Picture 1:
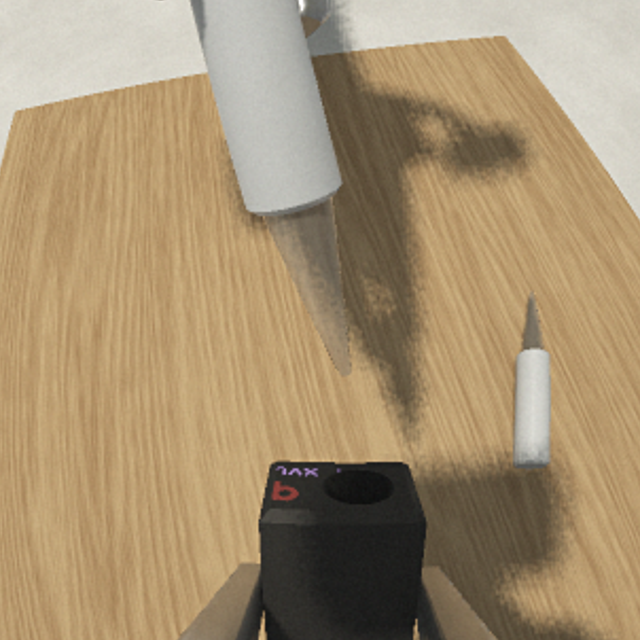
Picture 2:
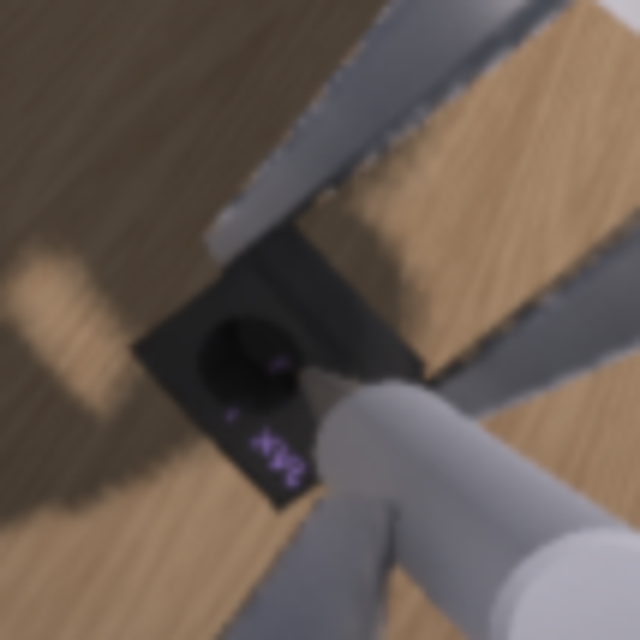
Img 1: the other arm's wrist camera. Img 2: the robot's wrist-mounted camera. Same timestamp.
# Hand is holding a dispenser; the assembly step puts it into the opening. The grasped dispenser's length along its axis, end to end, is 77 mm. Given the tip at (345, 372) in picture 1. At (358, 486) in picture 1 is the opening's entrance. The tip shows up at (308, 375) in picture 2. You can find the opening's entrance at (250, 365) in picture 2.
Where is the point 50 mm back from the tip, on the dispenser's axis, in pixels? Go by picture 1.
(259, 65)
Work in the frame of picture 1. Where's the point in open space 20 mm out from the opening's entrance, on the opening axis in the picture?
(361, 398)
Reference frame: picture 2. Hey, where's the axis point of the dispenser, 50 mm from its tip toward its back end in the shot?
(457, 510)
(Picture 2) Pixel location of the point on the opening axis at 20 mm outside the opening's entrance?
(221, 395)
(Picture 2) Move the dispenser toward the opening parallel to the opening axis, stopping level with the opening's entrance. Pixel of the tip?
(339, 332)
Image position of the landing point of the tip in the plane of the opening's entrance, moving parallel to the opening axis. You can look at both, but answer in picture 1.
(341, 519)
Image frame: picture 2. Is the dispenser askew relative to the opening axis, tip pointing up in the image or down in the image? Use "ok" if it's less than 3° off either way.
ok
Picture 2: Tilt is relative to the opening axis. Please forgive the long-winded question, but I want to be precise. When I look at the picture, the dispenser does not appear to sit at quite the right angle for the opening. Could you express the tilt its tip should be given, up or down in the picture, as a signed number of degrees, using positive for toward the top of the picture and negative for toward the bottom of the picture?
-1.8°
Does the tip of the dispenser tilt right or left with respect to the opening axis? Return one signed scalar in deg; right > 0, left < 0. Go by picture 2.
-21.6
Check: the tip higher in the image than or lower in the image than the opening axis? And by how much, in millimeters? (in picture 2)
Higher, 6 mm
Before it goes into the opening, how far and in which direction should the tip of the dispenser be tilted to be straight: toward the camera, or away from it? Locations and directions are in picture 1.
16.0° toward the camera
